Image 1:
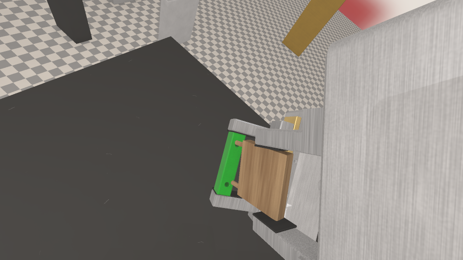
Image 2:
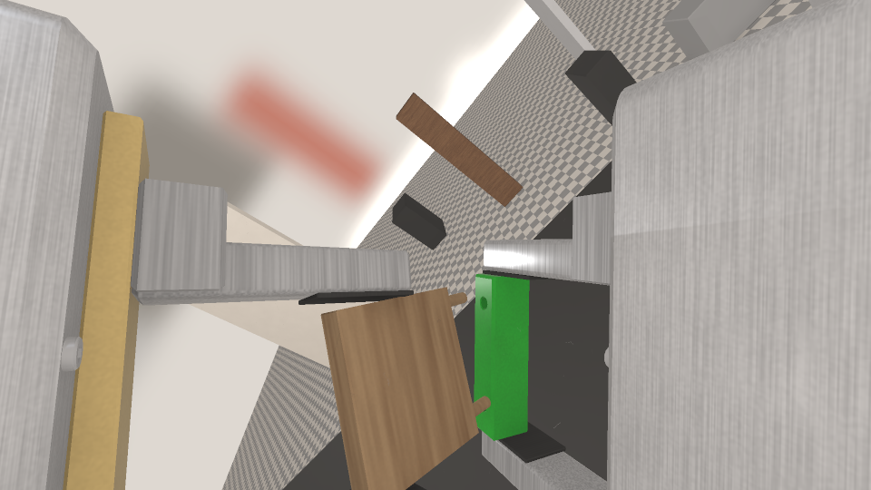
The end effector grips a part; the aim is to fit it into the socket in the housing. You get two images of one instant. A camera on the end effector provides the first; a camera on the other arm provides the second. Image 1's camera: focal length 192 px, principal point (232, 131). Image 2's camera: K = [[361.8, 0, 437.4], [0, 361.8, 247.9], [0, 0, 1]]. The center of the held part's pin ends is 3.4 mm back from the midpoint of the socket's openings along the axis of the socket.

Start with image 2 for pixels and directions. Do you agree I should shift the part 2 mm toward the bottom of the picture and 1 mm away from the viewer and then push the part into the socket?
Not yet. Swing the part's back end 10 degrees toward the top of the picture and 21 degrees away from the viewer, pivoting on its leading end. Turn it 14 degrees clockwise, as seen from its back end. Then make that move, and guide it straight in.
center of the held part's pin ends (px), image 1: (234, 162)
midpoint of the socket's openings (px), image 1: (232, 164)
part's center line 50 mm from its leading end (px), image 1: (278, 184)
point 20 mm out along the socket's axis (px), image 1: (239, 169)
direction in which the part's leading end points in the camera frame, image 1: [-0.62, -0.19, 0.76]
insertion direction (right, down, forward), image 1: [-0.29, -0.04, 0.96]
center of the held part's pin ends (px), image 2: (475, 348)
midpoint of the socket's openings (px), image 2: (482, 354)
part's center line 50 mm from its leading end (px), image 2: (364, 399)
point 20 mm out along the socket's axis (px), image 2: (433, 361)
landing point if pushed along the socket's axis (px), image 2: (483, 347)
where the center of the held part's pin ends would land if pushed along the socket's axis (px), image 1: (233, 161)
